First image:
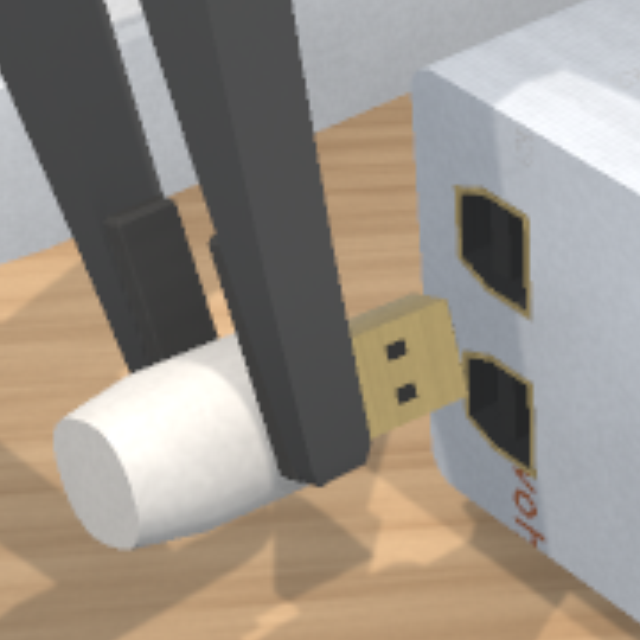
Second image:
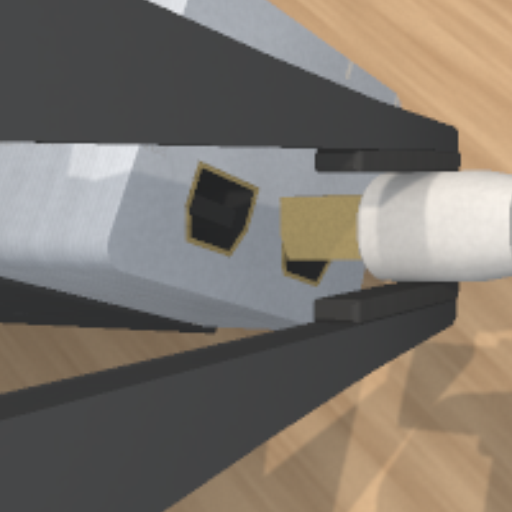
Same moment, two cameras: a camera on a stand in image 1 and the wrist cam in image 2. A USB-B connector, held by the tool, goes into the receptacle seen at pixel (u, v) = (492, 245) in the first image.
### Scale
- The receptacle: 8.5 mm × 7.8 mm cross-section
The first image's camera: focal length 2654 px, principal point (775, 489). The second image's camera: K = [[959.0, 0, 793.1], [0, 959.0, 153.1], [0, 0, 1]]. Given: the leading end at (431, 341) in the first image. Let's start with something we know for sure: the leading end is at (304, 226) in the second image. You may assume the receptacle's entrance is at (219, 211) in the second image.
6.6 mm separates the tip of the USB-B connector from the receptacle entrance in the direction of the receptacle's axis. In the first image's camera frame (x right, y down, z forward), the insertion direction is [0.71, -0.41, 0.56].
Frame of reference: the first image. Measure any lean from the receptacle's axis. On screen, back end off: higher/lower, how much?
Higher, 2.5°

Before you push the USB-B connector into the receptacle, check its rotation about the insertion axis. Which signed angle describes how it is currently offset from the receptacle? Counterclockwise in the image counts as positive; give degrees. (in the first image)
+19.9°

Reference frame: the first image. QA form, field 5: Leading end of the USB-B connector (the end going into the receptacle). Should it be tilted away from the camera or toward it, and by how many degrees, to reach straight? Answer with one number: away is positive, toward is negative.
-2.6°

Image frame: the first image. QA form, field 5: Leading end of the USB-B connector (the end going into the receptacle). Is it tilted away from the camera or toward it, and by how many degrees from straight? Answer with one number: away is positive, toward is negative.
2.6°

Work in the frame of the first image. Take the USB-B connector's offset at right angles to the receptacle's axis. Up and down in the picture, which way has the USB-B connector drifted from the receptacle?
Down

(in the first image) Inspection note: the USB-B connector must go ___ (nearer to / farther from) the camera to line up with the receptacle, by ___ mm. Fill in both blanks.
Nearer to, 3.8 mm

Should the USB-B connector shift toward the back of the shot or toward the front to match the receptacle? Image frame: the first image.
Toward the front
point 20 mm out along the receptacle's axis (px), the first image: (283, 343)
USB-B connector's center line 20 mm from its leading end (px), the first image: (218, 431)
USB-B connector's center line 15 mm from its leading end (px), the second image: (412, 226)
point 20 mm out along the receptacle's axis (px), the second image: (374, 214)
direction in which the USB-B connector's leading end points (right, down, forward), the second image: [-0.97, 0.02, 0.25]
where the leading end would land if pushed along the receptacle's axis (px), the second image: (256, 225)
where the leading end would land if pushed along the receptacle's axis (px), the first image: (496, 309)
